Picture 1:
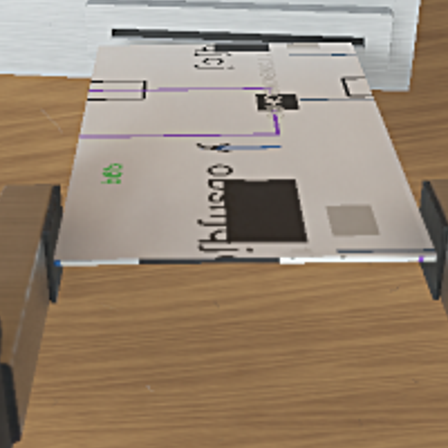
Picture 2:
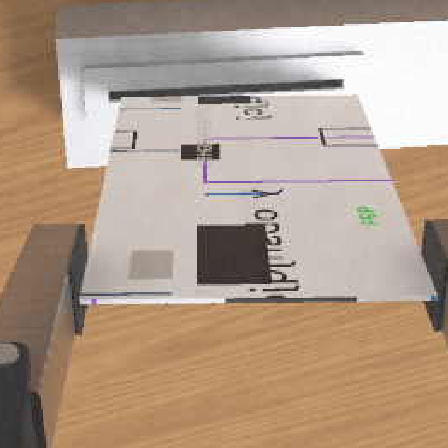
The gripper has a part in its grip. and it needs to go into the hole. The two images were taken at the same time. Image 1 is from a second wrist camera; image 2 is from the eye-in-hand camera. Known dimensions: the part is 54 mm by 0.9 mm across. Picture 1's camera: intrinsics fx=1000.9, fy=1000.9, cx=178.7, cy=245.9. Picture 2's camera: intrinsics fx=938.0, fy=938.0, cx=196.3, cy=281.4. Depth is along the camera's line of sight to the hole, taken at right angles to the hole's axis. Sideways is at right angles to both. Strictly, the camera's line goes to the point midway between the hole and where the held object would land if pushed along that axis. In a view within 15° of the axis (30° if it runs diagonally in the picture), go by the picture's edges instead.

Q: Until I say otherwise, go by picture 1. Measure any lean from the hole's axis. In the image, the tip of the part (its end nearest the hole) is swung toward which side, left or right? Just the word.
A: left
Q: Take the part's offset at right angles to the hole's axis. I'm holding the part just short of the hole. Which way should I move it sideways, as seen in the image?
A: Right.
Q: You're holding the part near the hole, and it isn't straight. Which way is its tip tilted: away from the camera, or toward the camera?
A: away
